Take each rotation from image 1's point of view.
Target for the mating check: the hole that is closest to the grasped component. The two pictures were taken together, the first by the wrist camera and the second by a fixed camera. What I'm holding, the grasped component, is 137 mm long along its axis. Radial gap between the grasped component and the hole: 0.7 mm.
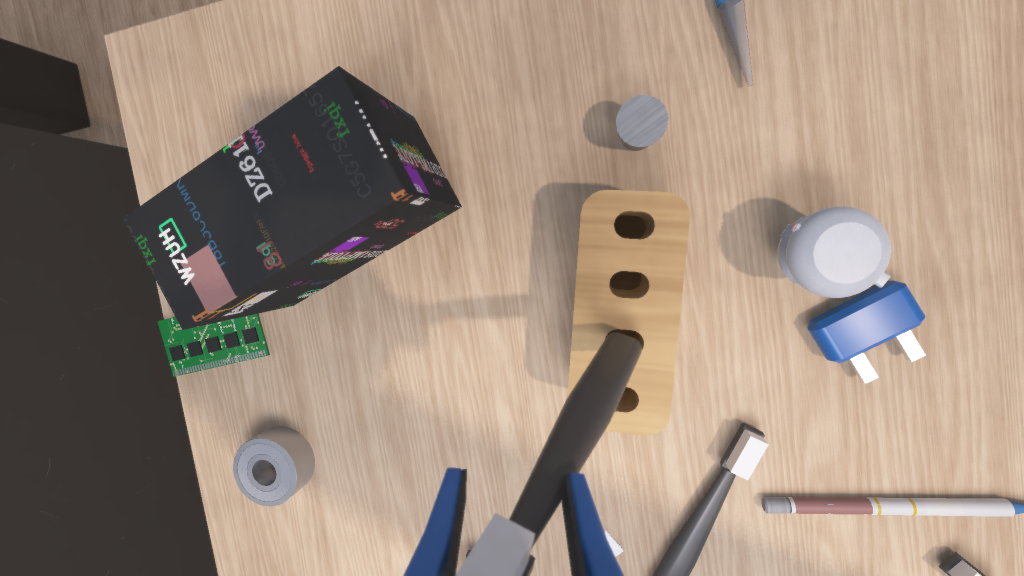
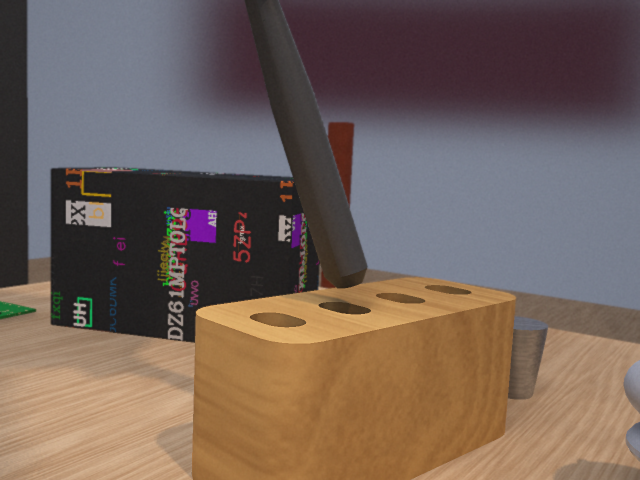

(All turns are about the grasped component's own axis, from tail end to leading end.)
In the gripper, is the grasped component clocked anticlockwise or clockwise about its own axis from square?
Clockwise
